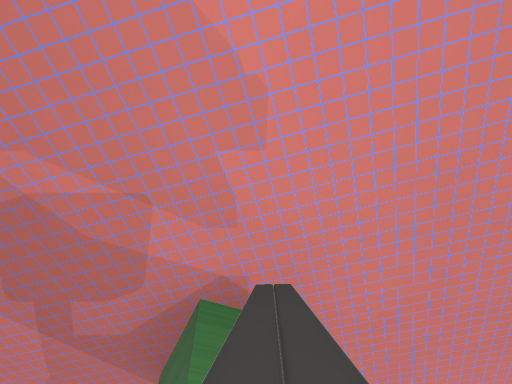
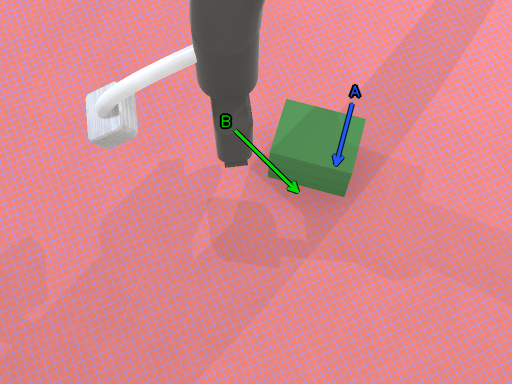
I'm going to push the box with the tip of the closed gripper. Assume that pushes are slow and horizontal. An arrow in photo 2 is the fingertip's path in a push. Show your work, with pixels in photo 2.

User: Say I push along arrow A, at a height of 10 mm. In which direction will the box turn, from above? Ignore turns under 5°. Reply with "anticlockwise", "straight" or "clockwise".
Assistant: Center of mass: (315, 148)
Path: (352, 104) to (336, 164)
Looking along the push, its line passes 24 mm left of the center of mass.
Pushing on the left turns it clockwise.
Answer: clockwise
